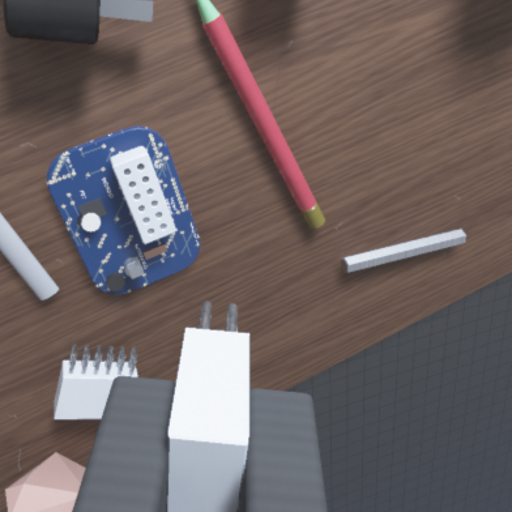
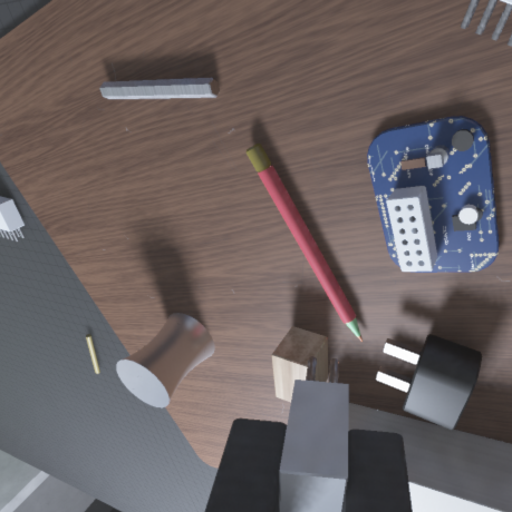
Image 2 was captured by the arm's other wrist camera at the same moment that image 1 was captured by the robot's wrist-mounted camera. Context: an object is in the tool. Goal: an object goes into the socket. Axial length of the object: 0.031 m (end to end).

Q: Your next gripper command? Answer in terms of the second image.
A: Swing the object's back end 17.1° to the left and 13.1° further from the camera, pivoting on its leading end. Turn it 19.4° anticlockwise, as seen from its back end. Shift the object 0.6 mm to the right and 0.7 mm further from the camera. Then push it straight in.

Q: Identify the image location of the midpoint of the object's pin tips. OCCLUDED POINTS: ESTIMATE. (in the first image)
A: (215, 353)

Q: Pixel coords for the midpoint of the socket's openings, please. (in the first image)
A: (146, 200)

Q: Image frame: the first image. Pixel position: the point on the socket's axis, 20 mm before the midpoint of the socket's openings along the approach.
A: (155, 221)

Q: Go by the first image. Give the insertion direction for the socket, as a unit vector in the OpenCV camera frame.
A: [-0.29, -0.35, 0.89]

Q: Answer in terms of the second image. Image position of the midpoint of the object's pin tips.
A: (320, 400)

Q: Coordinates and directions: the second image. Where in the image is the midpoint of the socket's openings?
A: (409, 236)

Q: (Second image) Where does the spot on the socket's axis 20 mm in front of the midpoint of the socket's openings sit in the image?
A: (396, 261)

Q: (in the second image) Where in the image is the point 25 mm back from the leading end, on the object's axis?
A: (311, 497)

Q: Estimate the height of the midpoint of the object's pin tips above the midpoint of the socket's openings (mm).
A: 88.1 mm

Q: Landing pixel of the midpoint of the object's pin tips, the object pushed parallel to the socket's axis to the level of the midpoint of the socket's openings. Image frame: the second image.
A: (409, 234)

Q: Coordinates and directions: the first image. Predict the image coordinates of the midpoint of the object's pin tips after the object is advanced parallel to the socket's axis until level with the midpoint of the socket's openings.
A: (147, 202)
